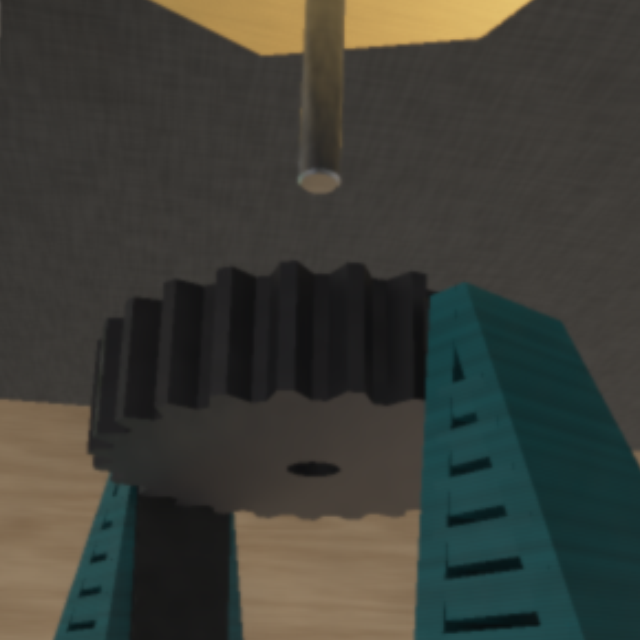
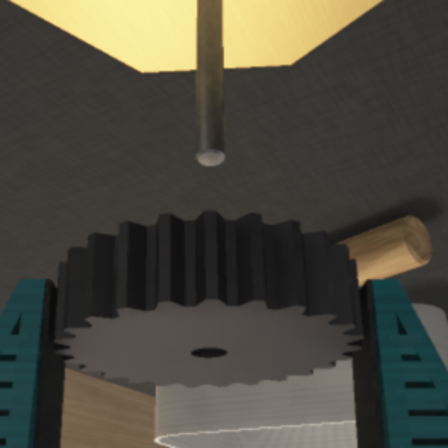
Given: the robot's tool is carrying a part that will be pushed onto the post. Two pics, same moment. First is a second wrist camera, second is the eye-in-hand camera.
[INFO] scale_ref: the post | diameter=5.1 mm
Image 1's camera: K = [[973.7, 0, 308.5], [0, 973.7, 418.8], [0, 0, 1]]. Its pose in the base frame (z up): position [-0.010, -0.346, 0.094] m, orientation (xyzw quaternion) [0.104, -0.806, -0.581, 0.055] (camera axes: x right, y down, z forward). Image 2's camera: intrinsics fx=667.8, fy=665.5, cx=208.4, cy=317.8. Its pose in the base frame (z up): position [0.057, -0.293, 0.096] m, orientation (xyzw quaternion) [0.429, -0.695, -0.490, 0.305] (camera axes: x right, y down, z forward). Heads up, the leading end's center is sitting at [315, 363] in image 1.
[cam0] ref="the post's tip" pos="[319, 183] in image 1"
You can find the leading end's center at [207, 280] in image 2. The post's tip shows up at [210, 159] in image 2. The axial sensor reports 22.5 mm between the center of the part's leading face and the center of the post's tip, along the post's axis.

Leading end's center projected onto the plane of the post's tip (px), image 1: [321, 187]
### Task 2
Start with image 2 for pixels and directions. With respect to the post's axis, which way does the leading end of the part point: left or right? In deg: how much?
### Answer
Left, 1°
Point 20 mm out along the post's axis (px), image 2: [210, 264]
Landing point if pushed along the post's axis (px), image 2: [207, 161]
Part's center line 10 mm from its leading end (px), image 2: [208, 338]
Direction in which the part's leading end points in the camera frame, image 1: [0.02, -0.94, 0.33]
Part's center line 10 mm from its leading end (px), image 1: [313, 449]
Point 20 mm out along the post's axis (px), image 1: [313, 339]
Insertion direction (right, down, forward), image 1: [0.03, -0.95, 0.32]
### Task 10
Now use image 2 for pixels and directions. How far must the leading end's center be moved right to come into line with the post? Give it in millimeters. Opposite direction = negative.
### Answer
0.5
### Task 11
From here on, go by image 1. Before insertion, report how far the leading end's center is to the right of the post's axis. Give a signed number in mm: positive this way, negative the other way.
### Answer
0.3
